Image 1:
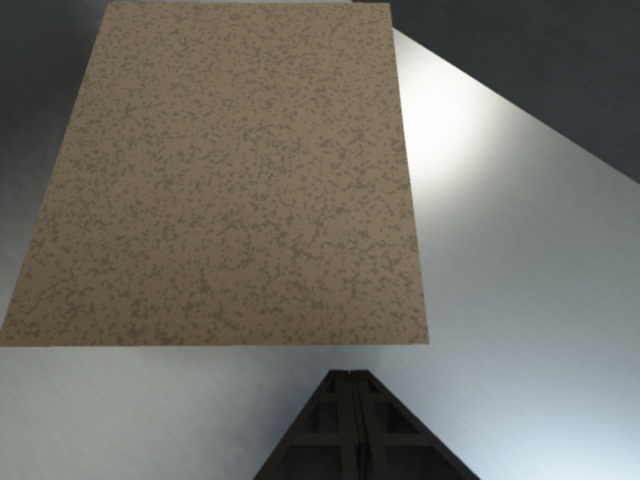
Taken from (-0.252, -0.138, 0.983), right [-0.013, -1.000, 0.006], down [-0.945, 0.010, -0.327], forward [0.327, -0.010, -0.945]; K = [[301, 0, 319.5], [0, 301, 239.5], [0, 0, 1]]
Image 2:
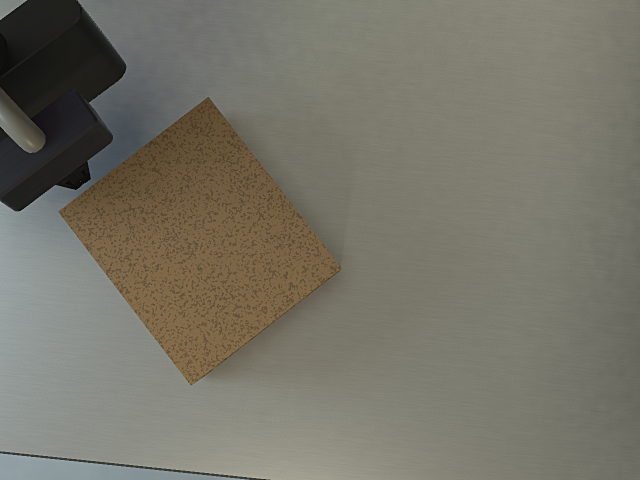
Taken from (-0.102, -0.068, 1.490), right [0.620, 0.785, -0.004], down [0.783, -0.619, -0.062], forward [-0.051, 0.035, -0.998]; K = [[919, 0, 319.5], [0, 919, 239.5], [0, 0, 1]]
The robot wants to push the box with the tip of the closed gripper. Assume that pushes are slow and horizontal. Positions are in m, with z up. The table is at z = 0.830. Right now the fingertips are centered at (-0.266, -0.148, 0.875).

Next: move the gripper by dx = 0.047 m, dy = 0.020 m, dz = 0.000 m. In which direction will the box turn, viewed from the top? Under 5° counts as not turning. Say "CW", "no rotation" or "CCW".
no rotation
